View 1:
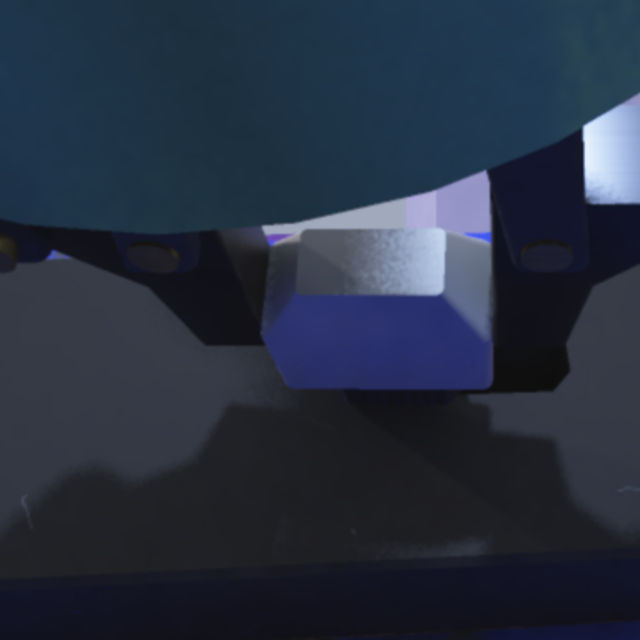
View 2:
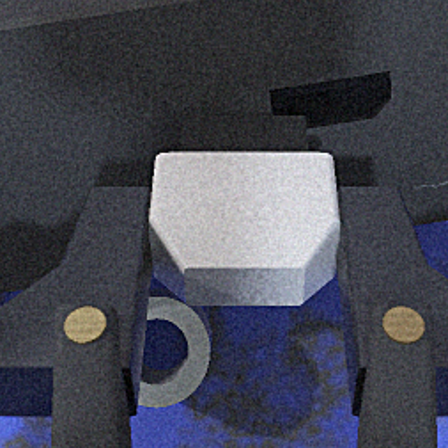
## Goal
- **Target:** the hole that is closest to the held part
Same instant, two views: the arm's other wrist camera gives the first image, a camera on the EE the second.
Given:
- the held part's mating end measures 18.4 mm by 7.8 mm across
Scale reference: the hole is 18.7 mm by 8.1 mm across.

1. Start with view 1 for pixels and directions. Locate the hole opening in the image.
(502, 368)
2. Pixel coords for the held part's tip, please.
(399, 378)
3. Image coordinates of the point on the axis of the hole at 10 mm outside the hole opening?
(510, 323)
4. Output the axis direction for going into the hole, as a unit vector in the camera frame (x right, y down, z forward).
[-0.06, 0.47, 0.88]
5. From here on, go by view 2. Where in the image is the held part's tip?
(244, 133)
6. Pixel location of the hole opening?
(331, 102)
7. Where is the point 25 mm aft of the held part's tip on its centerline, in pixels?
(244, 264)
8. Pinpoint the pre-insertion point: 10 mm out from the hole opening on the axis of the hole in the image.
(345, 139)
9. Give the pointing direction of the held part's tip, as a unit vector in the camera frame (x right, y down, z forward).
[0.00, -0.62, 0.78]
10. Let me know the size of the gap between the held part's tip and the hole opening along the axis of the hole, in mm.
1 mm
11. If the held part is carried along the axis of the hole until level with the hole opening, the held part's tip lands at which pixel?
(243, 128)
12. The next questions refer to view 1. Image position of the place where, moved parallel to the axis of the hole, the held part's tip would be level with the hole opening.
(399, 384)
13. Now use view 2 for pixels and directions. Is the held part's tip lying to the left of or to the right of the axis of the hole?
left
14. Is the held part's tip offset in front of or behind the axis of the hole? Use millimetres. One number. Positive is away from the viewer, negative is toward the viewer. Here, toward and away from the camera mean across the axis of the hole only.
0
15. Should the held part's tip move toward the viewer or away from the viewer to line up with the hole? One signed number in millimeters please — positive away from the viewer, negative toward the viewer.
0
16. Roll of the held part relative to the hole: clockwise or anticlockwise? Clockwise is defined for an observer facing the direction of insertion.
clockwise
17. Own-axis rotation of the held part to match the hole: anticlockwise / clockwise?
anticlockwise
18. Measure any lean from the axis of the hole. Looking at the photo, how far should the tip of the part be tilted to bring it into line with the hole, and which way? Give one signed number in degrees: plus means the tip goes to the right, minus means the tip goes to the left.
-8°
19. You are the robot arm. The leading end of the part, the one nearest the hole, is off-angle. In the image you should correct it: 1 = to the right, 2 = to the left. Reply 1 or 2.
2
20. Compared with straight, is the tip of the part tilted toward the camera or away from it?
The tip is tilted 7° toward the camera.
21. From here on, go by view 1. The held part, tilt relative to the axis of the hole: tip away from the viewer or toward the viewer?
away
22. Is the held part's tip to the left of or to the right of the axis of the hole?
left
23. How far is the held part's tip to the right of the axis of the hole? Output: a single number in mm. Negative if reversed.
-13
